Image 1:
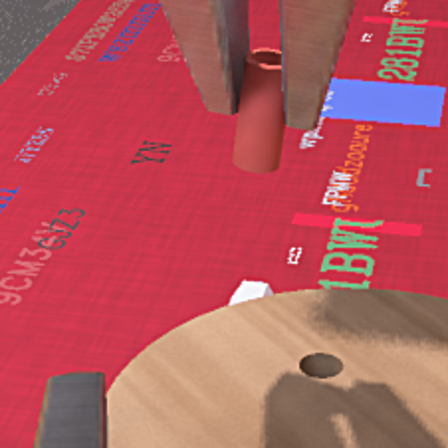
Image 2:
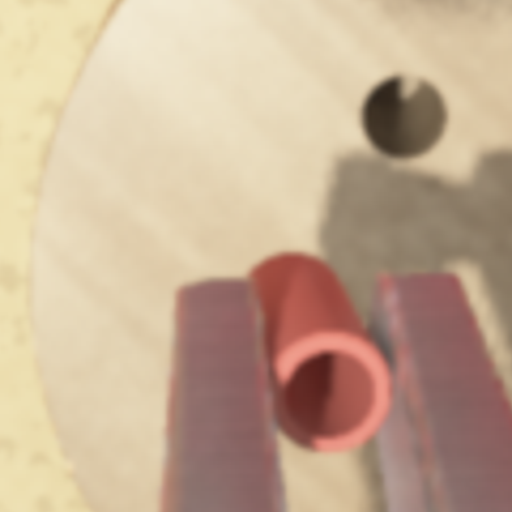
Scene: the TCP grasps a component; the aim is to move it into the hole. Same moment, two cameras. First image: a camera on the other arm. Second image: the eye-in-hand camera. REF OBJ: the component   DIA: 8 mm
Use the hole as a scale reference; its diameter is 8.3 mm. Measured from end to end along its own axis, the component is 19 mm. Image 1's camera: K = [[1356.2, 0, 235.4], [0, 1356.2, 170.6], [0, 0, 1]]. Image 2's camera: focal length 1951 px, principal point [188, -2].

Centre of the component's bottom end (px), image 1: [256, 161]
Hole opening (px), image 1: [321, 365]
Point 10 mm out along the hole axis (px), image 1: [322, 319]
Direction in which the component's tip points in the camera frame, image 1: [-0.11, 0.88, 0.47]
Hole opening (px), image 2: [404, 117]
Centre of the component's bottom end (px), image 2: [290, 304]
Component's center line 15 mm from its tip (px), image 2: [320, 372]
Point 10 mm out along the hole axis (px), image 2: [412, 139]
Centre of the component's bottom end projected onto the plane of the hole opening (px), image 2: [282, 172]
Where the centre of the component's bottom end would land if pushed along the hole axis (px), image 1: [254, 373]
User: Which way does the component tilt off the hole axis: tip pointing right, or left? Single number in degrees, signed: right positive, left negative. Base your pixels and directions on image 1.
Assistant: -6.2
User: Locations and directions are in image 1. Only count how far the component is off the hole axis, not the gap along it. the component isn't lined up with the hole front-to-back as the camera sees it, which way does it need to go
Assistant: back, away from the camera
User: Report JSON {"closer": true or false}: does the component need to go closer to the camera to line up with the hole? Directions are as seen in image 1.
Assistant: {"closer": false}
